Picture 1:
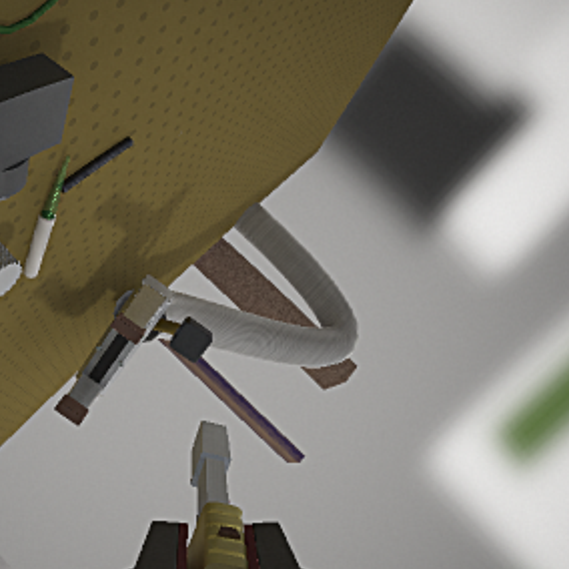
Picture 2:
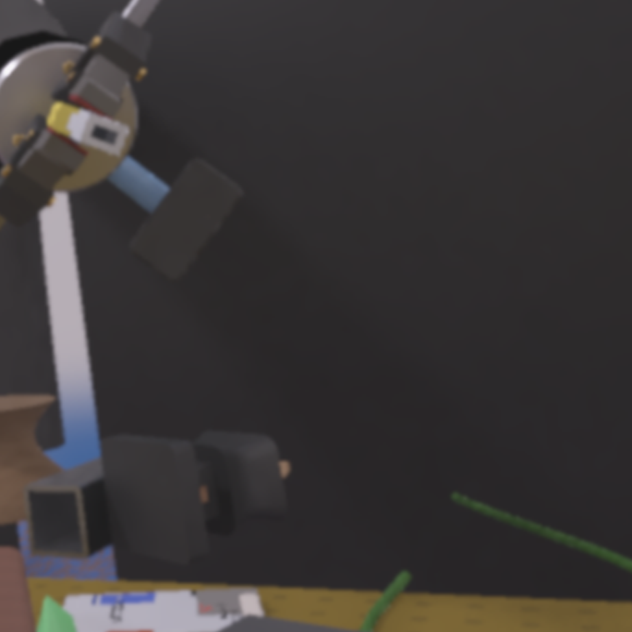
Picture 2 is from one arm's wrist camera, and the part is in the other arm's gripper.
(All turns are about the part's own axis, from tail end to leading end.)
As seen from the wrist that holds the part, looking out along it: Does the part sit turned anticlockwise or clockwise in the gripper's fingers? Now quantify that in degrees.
clockwise, 15°
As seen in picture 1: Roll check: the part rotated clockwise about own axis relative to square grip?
yes
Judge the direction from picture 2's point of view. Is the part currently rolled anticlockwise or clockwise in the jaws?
anticlockwise
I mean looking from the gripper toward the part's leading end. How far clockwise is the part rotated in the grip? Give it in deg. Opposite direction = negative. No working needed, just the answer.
+15
